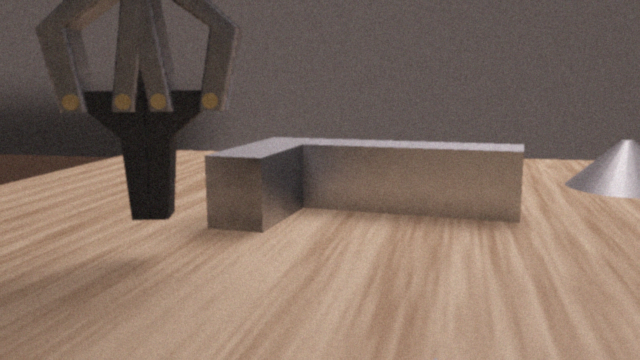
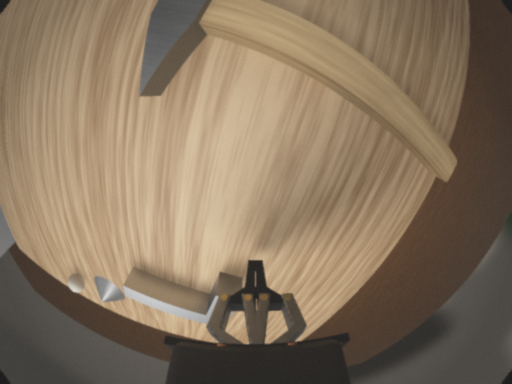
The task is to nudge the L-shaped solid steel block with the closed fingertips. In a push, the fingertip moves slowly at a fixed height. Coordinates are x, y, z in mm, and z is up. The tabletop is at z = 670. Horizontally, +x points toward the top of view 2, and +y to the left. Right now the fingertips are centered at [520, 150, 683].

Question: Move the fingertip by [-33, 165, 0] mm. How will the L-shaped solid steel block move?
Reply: It slides along with almost no turn.
